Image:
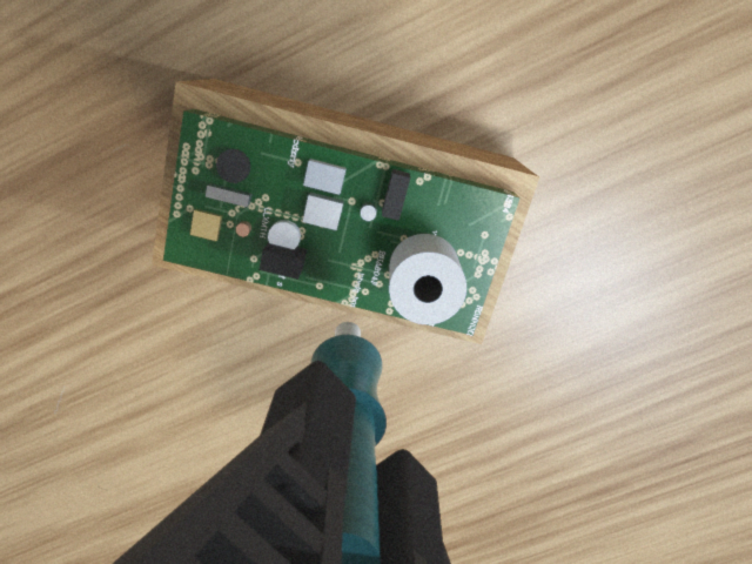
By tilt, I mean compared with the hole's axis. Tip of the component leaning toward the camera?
Yes

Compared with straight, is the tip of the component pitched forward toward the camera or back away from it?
The tip is pitched forward toward the camera.

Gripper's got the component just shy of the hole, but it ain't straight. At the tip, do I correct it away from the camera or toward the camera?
Away

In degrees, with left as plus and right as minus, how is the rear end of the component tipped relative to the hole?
-3°

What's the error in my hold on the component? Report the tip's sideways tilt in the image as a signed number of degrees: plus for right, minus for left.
-3°

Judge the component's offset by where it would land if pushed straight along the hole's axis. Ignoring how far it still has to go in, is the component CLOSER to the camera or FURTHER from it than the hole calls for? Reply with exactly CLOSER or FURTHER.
FURTHER

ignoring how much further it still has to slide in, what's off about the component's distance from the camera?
it's too far

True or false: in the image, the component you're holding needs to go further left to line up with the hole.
False

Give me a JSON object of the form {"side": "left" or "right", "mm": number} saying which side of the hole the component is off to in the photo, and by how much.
{"side": "left", "mm": 18.0}
